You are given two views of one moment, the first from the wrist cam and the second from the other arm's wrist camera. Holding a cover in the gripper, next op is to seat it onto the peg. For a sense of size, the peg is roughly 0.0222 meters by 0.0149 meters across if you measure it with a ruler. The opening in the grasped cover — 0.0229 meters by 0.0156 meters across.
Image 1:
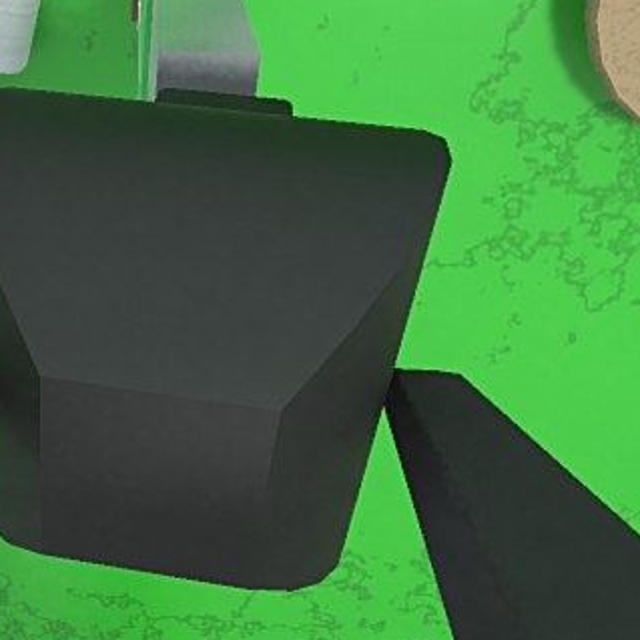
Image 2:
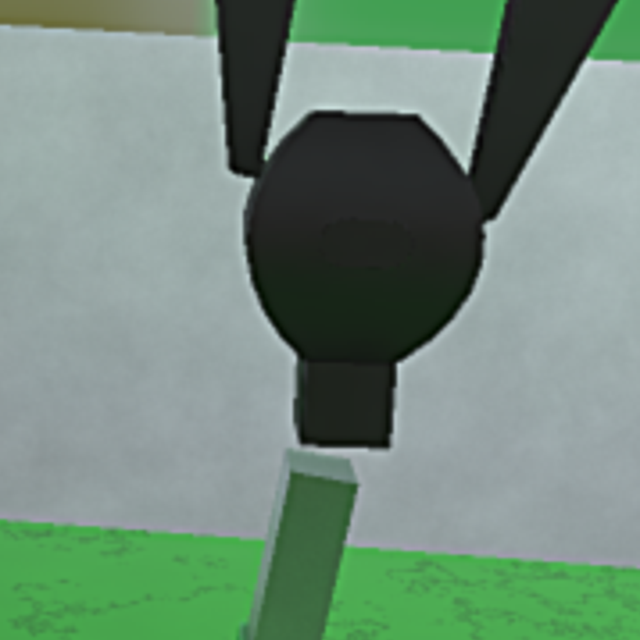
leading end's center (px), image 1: (215, 180)
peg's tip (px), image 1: (202, 125)
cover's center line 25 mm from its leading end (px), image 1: (197, 262)
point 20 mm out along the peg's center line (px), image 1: (210, 182)
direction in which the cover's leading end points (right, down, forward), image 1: [0.18, -0.57, 0.80]
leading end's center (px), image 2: (340, 434)
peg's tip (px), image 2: (321, 464)
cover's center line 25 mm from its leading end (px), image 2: (347, 318)
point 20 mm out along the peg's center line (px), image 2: (340, 377)
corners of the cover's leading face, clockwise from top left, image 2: (292, 419), (377, 422), (392, 450), (299, 446)
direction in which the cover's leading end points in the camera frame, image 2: [-0.03, 0.96, 0.28]
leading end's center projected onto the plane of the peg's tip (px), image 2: (331, 471)
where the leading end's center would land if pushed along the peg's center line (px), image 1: (211, 156)
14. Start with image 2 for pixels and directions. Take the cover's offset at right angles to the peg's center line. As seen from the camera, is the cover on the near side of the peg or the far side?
near
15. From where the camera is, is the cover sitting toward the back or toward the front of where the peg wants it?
front
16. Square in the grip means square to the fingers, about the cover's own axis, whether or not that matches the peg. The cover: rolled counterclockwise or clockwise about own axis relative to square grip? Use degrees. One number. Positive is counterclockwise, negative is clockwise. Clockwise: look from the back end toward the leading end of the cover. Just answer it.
0
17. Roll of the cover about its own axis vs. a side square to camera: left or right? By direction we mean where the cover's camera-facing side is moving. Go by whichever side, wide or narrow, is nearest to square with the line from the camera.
right
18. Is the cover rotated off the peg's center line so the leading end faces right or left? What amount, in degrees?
9° right
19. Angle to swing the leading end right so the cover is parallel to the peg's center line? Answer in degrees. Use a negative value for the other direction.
-9
